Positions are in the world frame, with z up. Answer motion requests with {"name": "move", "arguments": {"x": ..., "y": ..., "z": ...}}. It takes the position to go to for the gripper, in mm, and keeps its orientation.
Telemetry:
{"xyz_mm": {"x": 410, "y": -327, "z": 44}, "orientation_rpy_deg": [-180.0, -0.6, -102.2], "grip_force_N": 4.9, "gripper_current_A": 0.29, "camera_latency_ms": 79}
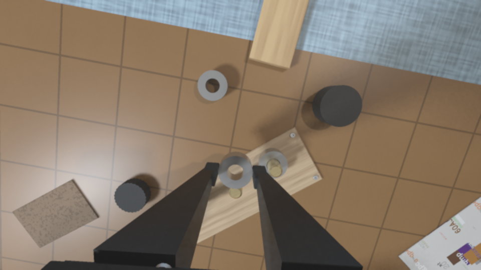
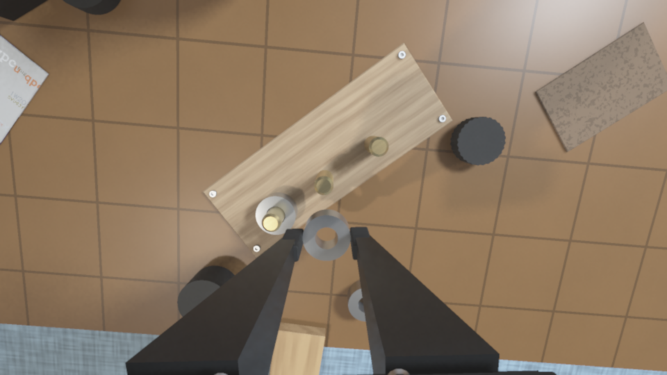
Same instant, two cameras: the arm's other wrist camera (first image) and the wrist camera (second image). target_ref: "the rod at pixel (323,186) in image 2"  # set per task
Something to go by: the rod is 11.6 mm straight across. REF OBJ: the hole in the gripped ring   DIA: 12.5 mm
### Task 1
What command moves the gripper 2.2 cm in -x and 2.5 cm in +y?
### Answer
{"name": "move", "arguments": {"x": 388, "y": -302, "z": 44}}
